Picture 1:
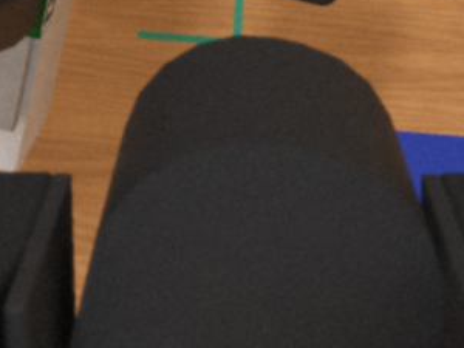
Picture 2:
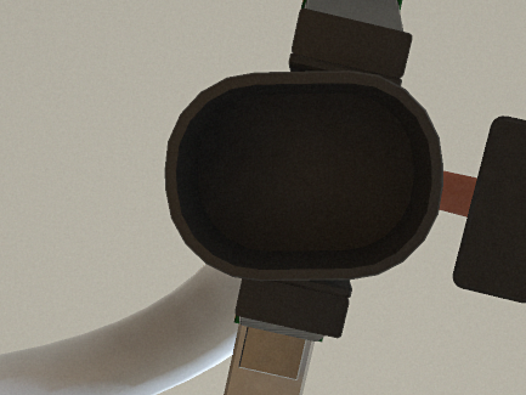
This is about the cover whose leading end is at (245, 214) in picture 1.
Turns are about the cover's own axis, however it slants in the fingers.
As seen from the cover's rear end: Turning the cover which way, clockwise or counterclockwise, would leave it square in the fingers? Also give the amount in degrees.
13.6° counterclockwise
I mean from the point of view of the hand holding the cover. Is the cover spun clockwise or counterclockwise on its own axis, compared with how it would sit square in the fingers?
Clockwise
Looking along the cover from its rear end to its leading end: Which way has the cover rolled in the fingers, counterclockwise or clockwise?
Clockwise
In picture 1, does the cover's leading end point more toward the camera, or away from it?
Away
